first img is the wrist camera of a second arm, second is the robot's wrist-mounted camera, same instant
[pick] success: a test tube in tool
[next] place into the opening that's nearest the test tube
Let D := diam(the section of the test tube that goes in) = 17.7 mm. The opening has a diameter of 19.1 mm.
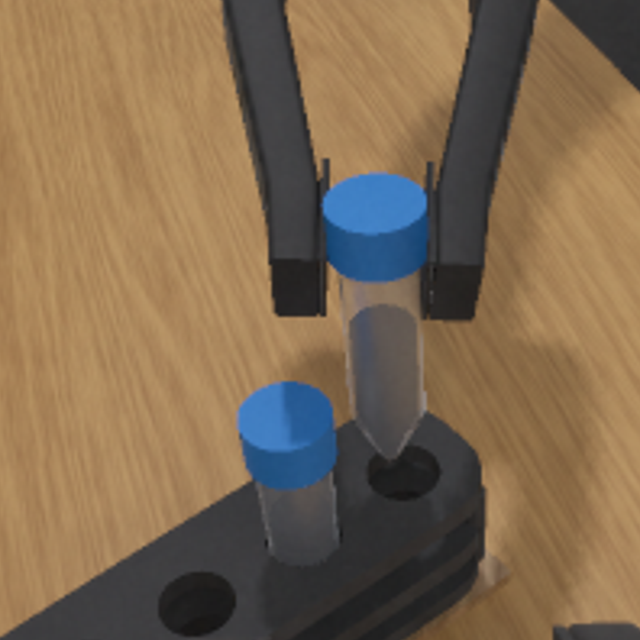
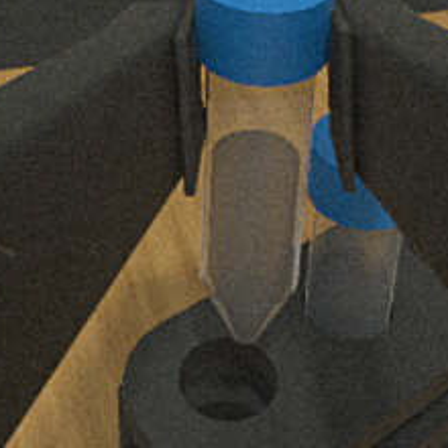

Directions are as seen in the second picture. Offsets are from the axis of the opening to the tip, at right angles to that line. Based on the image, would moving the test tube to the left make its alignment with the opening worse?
No
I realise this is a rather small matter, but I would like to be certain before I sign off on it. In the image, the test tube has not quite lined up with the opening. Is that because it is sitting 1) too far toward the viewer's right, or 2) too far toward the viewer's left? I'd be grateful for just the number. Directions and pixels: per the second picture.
1
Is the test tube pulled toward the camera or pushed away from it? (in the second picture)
pushed
